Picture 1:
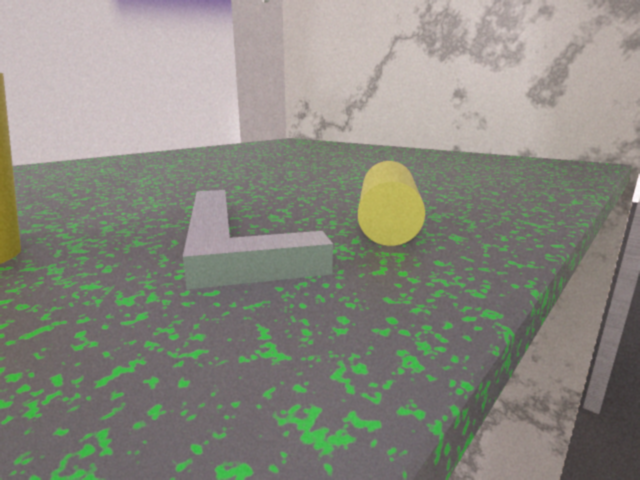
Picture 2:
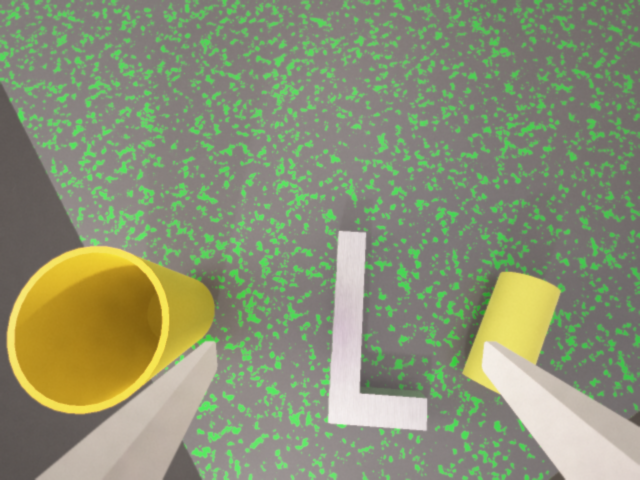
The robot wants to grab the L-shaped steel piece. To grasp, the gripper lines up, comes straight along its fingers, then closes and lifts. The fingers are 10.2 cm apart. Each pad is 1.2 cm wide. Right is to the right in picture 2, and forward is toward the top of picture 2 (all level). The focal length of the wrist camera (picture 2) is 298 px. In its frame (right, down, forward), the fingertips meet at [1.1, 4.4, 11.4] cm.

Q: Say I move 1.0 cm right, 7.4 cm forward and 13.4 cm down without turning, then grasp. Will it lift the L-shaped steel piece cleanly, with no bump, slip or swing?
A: No.
